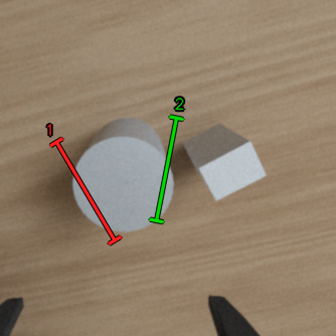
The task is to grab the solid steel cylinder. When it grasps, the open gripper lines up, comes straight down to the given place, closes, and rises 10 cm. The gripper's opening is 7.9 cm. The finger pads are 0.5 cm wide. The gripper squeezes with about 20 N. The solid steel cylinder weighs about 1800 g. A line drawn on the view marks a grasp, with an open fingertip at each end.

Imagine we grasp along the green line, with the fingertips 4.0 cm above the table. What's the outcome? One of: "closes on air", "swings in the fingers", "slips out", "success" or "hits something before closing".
slips out
